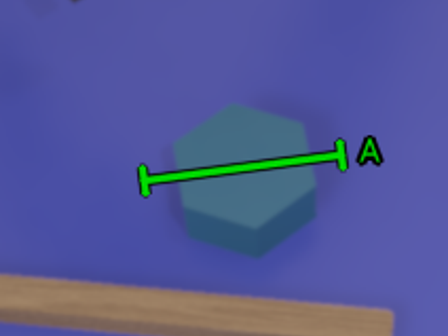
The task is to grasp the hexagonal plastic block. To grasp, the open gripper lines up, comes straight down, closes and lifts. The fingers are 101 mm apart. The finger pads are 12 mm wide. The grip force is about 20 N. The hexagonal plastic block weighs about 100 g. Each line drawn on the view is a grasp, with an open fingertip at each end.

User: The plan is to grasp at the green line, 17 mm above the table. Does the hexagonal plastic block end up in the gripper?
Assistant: Yes
